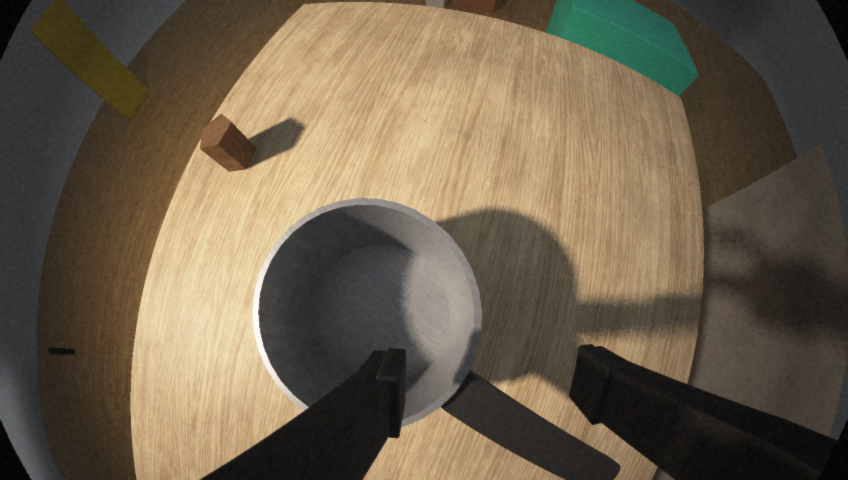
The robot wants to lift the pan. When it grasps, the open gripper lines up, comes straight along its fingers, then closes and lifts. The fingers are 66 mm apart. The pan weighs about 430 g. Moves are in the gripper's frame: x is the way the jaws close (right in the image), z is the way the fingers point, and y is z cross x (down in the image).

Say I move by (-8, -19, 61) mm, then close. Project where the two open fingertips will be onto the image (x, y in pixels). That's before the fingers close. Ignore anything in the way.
(402, 293) and (518, 295)

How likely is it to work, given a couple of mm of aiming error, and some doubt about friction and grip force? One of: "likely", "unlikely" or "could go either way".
likely

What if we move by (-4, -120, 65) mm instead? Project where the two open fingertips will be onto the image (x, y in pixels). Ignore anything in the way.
(415, 119) and (524, 125)

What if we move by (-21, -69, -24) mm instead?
(325, 168) and (569, 177)
